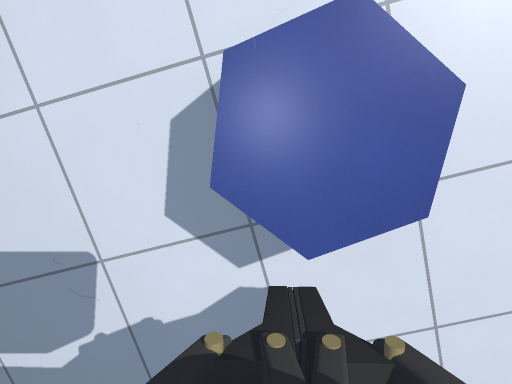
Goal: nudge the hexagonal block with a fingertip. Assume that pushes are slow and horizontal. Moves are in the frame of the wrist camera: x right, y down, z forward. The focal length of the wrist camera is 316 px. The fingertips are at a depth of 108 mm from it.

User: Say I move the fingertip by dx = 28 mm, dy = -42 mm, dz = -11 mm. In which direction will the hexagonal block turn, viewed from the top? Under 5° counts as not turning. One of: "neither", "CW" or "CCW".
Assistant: CCW
